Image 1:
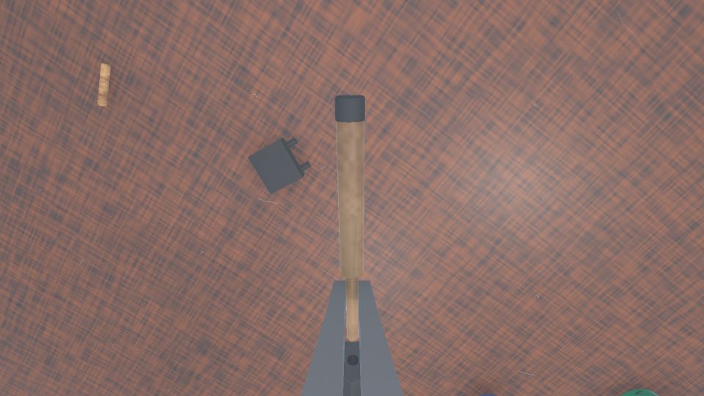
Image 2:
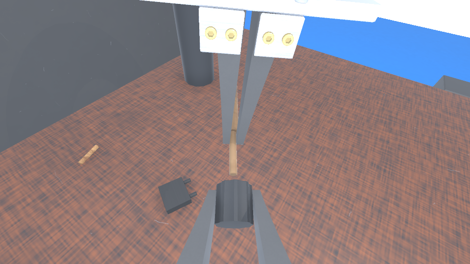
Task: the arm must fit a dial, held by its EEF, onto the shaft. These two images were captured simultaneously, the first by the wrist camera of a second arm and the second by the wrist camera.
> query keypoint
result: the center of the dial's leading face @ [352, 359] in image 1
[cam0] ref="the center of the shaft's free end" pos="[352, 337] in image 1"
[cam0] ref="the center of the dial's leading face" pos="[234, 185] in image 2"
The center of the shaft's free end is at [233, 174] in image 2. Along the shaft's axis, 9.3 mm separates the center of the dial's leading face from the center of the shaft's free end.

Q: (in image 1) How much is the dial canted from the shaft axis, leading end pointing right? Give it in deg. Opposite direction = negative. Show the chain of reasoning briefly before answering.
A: Leading end at [352, 359]
20 mm back along its center line: [352, 390]
If it were straight, that would be at [353, 391]
The difference has a component of 0.9 px left
At about 2.11 px/mm, that's 0.9 / 2.11 = 0.4 mm
Its tail end leans asin(0.4 / 20) = 1° that way, so its leading end points right
Final answer: 1
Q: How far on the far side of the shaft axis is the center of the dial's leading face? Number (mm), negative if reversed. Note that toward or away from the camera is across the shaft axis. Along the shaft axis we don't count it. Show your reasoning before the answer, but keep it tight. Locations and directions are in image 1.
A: Image 1: leading end at [352, 359], shaft at [352, 337]
Image 2: leading end at [234, 185], shaft at [233, 174]
Let g be the gap along the axis, d the offset away from image 1's camera, and s the offset to the right in image 1
s ≈ 0.0 mm
In image 1 it looks 9.3 mm out along the axis: 0.69 g - 0.72 d = 9.3
In image 2 it looks 6.8 mm out along the axis: 0.91 g + 0.41 d + 0.04 s = 6.8
Solving: g = 9.3 mm, d = -4.0 mm
Final answer: -4.0
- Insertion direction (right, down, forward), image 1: [-0.01, -0.93, -0.37]
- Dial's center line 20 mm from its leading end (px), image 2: [233, 220]
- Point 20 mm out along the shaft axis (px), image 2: [233, 205]
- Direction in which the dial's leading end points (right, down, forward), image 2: [0.00, -0.82, 0.57]
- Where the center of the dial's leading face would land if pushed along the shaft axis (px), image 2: [233, 171]
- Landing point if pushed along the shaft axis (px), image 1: [352, 344]
